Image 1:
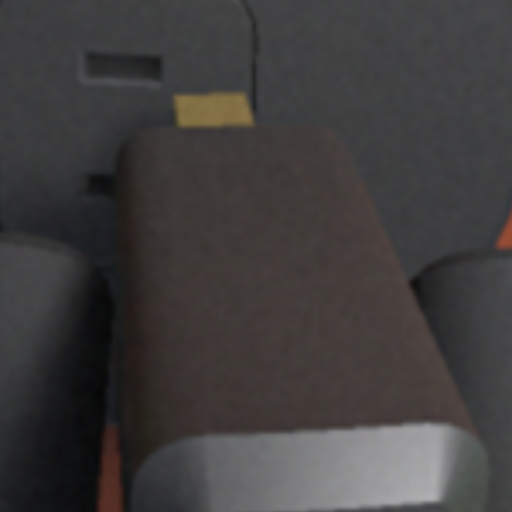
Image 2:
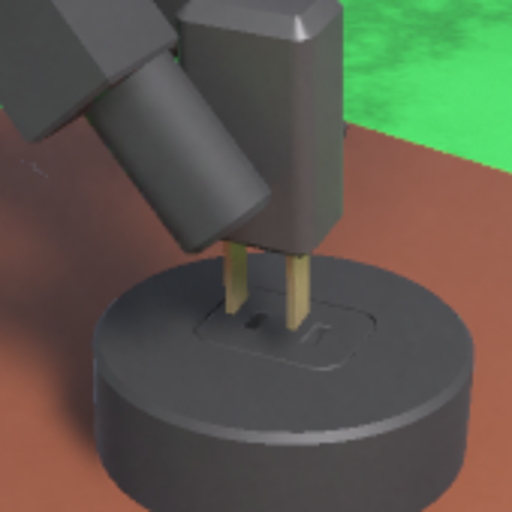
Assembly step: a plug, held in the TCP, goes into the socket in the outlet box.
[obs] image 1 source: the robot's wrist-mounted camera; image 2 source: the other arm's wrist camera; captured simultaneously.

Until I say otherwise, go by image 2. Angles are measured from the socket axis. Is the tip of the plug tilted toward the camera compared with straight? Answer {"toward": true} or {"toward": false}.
{"toward": false}
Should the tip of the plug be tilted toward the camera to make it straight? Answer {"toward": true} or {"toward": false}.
{"toward": true}
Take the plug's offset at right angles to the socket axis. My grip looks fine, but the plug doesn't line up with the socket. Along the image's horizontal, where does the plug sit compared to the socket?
To the left of it.
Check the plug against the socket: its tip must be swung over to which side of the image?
Left
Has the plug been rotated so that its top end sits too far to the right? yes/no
no
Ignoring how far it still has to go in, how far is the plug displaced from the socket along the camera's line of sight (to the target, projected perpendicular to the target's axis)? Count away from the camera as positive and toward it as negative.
-8 mm
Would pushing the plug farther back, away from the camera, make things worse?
No
